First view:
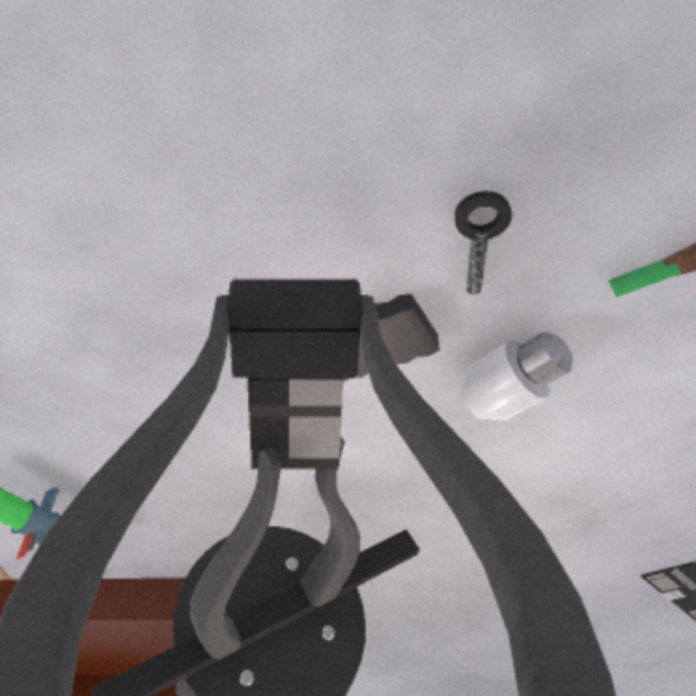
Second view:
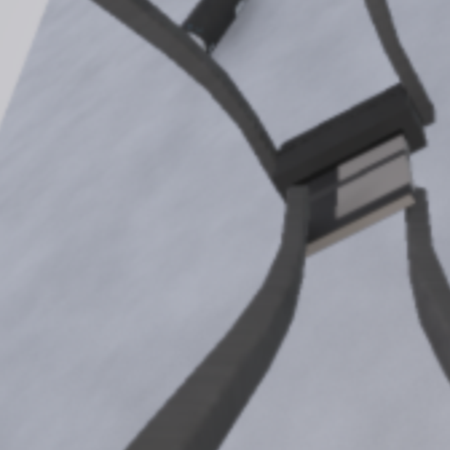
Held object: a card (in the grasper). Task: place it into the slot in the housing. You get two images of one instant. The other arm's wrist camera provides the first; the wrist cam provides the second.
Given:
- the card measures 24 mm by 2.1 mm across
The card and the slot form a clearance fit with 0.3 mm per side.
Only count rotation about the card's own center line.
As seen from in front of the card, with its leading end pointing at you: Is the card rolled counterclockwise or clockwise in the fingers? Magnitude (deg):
Clockwise, 28.7 degrees
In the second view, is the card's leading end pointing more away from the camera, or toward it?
Away
